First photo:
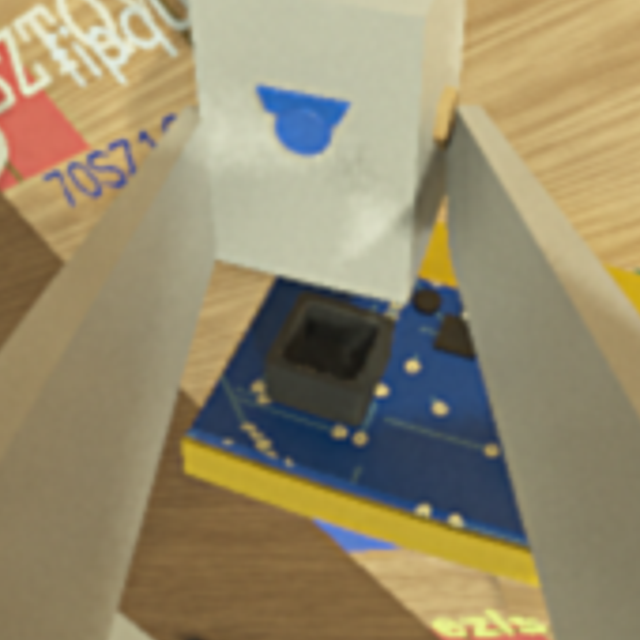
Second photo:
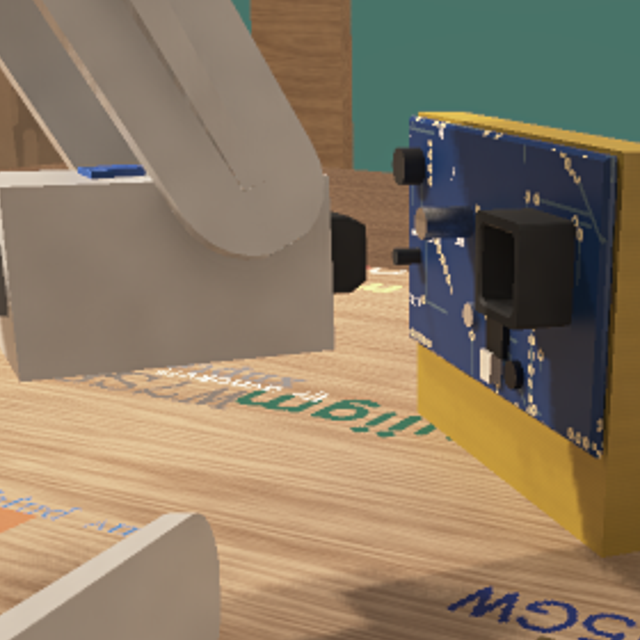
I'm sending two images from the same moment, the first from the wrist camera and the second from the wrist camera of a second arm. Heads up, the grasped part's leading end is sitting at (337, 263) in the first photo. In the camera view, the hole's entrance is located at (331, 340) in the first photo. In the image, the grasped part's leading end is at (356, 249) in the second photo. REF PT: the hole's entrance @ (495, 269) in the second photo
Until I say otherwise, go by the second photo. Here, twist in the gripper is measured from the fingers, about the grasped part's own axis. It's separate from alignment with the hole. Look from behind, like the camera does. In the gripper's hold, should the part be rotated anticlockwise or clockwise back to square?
It should be rotated anticlockwise by 18 degrees.
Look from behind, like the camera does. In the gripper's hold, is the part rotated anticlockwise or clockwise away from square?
It's rotated clockwise by 18 degrees.
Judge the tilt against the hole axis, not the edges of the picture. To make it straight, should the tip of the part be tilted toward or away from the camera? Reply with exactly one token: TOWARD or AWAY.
TOWARD
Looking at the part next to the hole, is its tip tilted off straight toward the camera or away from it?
Its tip is tilted off away from the camera.
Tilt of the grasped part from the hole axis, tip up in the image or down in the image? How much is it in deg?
up, 1 degree
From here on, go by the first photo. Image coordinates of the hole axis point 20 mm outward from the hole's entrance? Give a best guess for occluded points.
(338, 248)
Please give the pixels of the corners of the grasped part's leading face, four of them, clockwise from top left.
(318, 236), (374, 249), (357, 290), (299, 277)
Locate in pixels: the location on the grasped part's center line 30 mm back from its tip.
(337, 78)
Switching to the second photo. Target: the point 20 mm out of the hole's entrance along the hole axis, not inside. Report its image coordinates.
(367, 276)
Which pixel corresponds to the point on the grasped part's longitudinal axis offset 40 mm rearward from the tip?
(61, 268)
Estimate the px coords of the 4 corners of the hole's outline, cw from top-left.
(480, 223), (513, 235), (511, 316), (479, 300)
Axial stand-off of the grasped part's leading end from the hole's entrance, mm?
21 mm
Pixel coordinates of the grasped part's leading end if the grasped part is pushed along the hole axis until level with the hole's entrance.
(493, 242)
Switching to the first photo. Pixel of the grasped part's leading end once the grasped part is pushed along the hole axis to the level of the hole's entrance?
(330, 360)
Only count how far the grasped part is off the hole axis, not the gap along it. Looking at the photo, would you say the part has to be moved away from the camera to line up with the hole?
Yes
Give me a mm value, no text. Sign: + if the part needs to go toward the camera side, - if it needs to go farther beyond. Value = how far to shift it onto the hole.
-4
